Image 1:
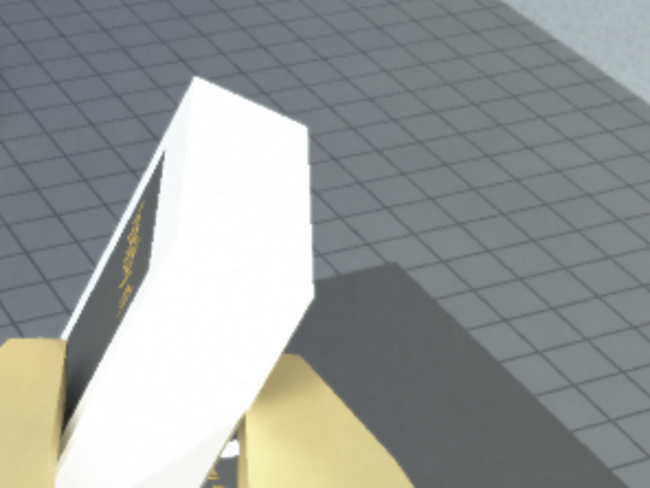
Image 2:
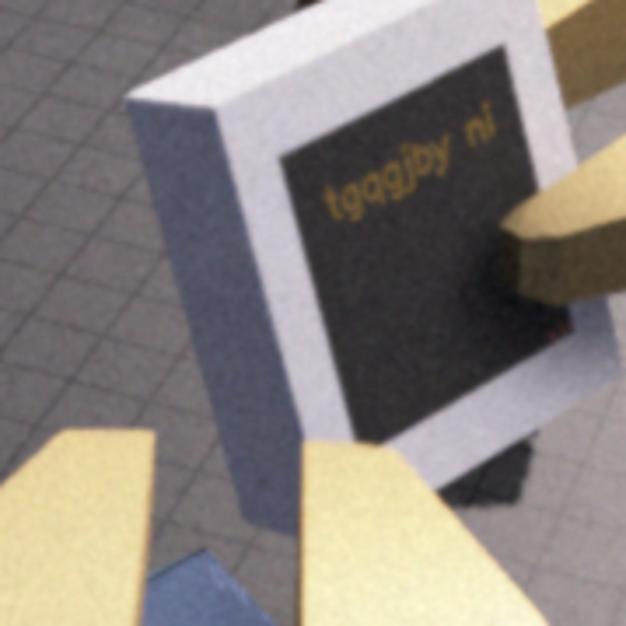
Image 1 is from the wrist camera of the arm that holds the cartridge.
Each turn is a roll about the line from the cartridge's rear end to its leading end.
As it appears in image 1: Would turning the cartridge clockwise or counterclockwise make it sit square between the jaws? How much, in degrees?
counterclockwise, 22°
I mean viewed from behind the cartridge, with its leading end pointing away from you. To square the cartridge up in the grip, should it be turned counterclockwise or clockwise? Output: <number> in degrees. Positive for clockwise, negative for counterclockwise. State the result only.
-22
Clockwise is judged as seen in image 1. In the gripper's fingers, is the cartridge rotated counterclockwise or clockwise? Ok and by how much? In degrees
clockwise, 22°
